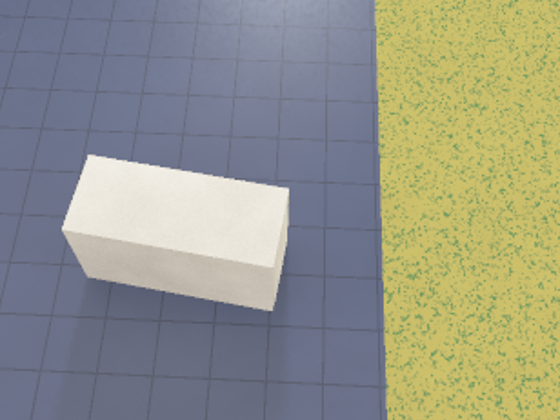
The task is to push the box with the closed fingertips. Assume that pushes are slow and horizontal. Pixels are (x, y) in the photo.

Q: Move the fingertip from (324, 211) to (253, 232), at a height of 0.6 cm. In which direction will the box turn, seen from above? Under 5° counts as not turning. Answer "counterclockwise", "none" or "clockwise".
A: clockwise
